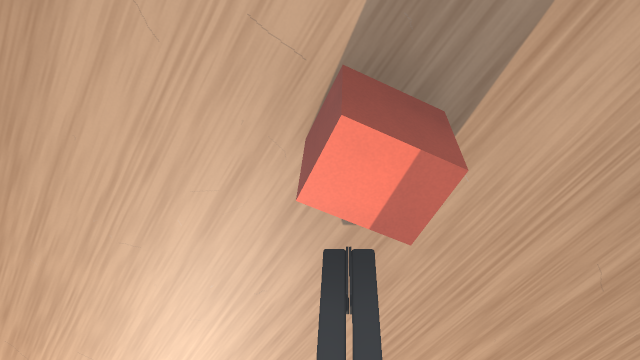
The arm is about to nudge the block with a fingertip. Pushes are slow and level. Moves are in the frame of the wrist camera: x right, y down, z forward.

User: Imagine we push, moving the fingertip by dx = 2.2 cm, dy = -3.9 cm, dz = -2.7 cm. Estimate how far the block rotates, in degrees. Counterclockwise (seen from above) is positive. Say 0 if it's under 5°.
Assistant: 51
